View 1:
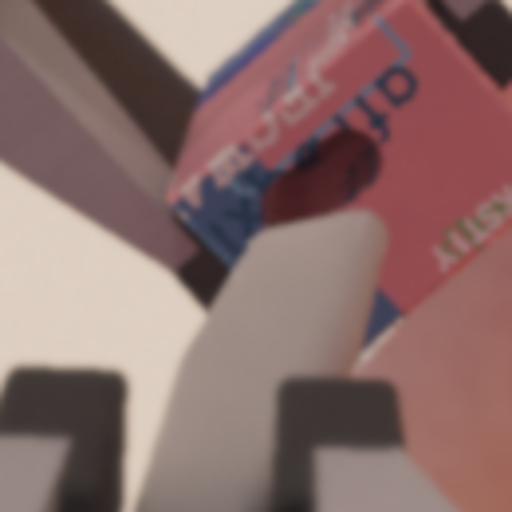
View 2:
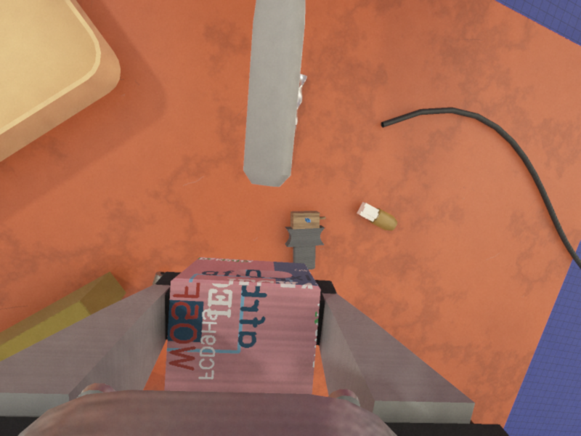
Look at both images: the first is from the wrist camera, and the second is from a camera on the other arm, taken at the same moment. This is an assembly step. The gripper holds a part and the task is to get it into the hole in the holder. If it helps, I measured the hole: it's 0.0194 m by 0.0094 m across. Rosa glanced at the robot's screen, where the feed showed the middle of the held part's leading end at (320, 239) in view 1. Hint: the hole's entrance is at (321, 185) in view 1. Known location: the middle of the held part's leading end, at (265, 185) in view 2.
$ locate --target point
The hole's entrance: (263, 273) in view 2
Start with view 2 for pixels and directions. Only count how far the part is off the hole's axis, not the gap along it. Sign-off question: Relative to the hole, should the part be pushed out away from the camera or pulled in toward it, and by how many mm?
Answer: Out away from the camera, 2 mm
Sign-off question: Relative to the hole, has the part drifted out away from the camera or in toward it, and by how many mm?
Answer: In toward the camera, 2 mm
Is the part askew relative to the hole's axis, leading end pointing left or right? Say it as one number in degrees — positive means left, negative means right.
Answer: 0
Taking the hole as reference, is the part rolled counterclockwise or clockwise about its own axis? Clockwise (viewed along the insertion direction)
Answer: clockwise
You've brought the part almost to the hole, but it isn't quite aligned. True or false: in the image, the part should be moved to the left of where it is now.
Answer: False
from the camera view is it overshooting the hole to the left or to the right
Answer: to the left
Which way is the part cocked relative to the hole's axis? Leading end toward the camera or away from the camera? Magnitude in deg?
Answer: away, 7°
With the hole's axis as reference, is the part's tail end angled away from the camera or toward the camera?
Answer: toward
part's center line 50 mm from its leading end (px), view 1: (265, 369)
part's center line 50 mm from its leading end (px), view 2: (279, 16)
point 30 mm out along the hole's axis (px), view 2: (270, 184)
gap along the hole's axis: 29 mm
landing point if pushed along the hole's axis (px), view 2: (259, 274)
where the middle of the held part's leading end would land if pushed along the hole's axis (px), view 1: (321, 170)
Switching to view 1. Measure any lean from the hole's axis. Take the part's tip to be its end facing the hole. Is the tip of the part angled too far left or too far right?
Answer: Too far right
